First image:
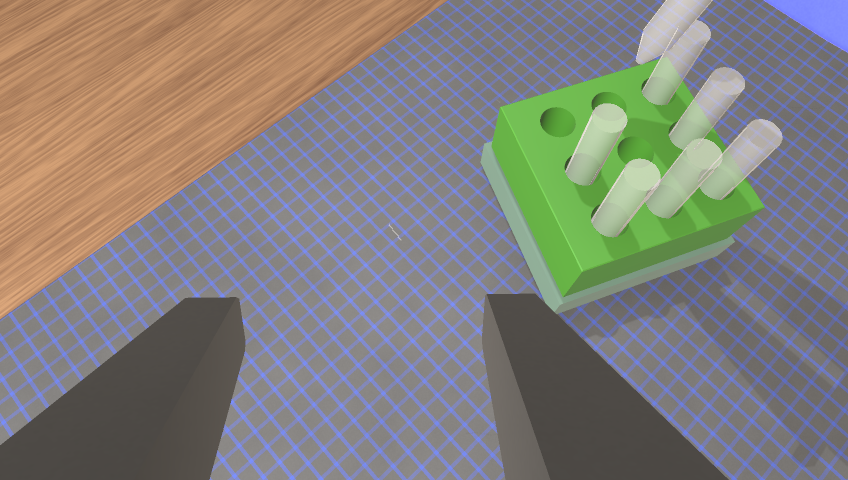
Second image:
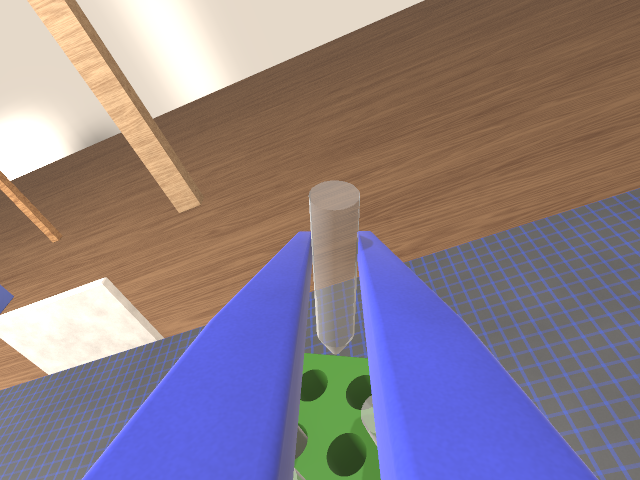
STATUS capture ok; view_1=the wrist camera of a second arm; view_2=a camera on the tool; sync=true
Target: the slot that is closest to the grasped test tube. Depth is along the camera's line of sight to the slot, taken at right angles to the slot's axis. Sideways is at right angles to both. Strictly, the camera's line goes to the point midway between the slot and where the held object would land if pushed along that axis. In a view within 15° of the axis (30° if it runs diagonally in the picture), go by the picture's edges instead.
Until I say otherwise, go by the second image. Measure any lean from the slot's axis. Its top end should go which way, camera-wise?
Away from the camera.

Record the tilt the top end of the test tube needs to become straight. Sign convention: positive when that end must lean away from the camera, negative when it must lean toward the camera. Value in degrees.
12°

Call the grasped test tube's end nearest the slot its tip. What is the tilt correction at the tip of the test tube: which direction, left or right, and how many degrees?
Right, 16°

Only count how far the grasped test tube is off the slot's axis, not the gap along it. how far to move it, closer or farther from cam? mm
farther, 3.3 mm

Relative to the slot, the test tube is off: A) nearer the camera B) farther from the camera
A

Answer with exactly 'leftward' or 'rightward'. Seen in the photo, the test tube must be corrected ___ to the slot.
rightward

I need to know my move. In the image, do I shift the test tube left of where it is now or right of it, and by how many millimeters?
Right of it, 1.8 mm

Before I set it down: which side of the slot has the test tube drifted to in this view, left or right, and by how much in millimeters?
Left, 1.8 millimeters
